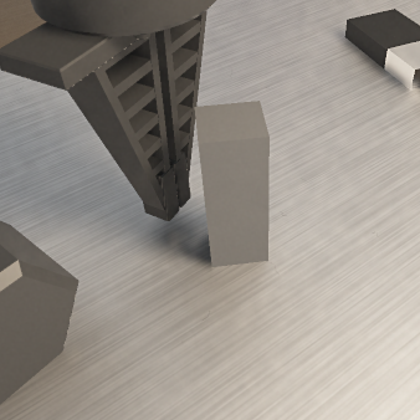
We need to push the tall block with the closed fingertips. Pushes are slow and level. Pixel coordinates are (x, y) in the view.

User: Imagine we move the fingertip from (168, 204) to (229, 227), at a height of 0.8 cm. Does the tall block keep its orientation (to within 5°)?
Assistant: No.
